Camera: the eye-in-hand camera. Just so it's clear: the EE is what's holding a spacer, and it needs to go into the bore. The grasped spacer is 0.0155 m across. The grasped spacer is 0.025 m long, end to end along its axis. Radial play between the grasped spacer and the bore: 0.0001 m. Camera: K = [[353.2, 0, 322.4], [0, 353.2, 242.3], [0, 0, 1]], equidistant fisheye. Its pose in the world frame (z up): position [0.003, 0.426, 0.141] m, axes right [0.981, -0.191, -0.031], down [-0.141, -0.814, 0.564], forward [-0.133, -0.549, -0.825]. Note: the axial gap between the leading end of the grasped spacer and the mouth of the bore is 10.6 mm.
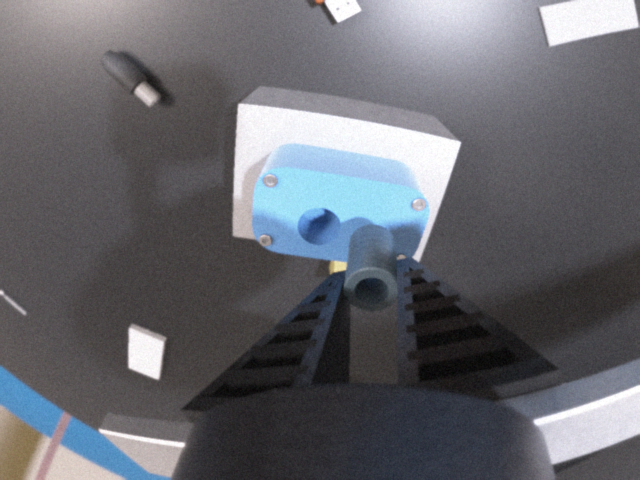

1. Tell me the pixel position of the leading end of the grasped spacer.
[372, 244]
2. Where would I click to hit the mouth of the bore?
[319, 227]
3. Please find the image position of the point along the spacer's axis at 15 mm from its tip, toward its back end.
[371, 270]
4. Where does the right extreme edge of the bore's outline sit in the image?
[341, 226]
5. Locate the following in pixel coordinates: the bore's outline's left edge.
[297, 227]
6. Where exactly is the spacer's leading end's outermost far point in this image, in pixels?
[371, 264]
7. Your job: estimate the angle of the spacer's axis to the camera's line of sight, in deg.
31
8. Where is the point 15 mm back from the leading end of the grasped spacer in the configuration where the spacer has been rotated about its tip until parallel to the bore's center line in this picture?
[376, 273]
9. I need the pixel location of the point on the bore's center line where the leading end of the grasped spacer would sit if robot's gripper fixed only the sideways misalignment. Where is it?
[318, 243]
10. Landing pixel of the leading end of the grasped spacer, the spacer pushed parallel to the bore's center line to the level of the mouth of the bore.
[369, 228]
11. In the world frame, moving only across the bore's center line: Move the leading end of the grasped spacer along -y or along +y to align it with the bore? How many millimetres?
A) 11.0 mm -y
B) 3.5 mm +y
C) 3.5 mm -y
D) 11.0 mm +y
B
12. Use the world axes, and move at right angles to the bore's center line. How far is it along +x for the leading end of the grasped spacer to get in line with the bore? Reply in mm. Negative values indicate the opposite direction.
-17.7
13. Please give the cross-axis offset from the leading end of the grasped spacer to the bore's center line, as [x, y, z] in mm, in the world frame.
[-17.7, 3.5, 0.0]
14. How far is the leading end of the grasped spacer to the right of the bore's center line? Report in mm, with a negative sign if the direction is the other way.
18.0
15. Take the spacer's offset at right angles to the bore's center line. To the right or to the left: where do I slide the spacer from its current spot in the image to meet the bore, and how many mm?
To the left, 18.0 mm
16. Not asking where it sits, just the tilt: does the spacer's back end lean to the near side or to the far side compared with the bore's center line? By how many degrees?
4 degrees to the near side
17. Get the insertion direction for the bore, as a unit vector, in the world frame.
[0.00, 0.00, -1.00]
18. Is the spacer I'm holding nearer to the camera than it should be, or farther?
It's farther than it should be.
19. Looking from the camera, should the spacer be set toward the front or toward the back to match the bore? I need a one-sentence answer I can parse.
It should be set toward the front.
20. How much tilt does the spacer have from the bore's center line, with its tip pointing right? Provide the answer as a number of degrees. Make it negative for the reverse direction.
5
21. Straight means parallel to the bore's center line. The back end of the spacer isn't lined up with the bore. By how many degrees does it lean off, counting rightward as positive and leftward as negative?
-5°
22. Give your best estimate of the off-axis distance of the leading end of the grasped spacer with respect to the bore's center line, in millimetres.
18.1
